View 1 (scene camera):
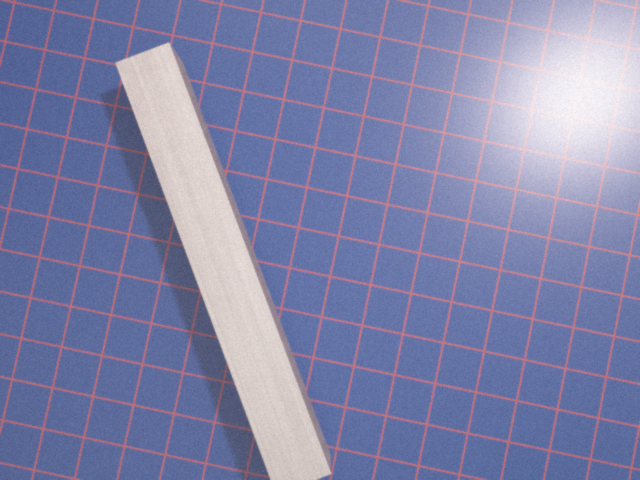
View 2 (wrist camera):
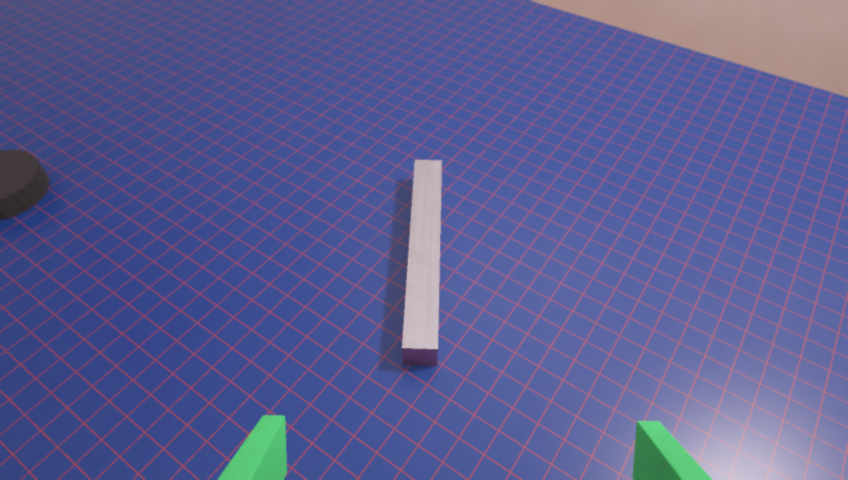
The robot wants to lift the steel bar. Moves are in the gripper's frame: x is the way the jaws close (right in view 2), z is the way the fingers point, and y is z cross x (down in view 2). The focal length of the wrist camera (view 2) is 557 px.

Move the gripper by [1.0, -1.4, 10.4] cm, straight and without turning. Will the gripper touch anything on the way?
No.

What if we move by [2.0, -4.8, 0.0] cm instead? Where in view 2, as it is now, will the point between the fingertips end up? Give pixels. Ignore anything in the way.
[535, 291]

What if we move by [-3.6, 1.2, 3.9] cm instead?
[356, 421]
